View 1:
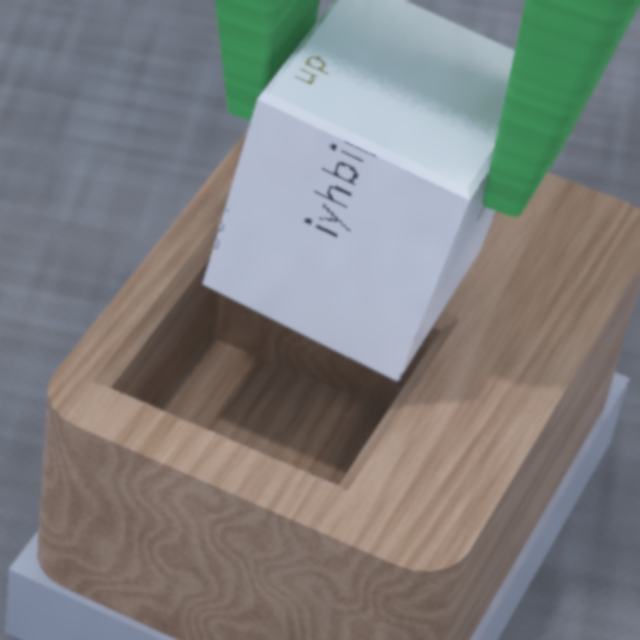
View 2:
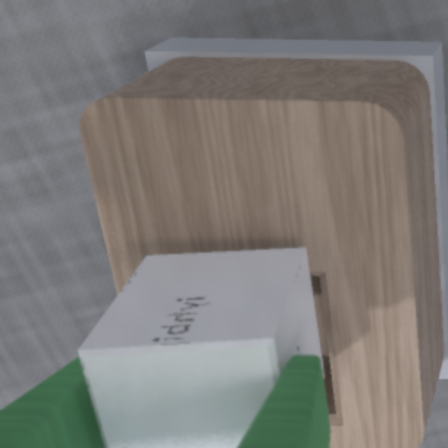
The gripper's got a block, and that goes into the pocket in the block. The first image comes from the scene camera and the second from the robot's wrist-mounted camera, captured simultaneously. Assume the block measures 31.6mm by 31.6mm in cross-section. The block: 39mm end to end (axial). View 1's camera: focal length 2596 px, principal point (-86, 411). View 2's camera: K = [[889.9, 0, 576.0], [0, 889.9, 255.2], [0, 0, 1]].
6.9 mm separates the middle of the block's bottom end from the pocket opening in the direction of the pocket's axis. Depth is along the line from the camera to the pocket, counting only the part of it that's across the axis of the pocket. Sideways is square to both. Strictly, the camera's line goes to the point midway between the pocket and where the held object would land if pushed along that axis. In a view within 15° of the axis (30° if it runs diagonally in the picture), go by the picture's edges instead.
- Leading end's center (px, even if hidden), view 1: (341, 272)
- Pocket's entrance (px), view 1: (279, 349)
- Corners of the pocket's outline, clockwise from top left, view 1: (222, 233), (443, 320), (340, 476), (110, 378)
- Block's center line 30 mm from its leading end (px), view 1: (393, 126)
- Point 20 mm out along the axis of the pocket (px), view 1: (294, 250)
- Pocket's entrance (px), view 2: (244, 351)
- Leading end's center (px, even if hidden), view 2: (240, 316)
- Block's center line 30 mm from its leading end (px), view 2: (205, 395)
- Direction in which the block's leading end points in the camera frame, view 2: [-0.12, -0.43, 0.90]
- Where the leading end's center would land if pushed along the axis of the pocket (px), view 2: (251, 301)
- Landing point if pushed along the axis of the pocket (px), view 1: (335, 305)

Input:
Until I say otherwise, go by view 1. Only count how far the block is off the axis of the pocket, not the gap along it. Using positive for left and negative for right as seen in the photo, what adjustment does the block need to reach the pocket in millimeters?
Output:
+7.2 mm

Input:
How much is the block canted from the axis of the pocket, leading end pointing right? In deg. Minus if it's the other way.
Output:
-7

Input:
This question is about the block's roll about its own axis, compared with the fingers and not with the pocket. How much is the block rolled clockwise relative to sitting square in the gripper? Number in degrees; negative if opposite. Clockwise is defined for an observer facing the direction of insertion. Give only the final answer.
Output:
0

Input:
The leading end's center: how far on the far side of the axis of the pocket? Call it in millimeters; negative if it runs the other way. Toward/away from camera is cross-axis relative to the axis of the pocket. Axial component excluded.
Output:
11.2

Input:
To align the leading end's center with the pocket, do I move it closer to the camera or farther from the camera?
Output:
Closer

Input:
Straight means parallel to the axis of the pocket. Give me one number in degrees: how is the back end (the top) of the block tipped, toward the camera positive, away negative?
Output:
+2°

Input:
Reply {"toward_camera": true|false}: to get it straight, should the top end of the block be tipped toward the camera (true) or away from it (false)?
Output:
{"toward_camera": false}

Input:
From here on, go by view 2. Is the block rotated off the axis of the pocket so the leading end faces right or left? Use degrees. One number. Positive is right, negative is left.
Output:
-6
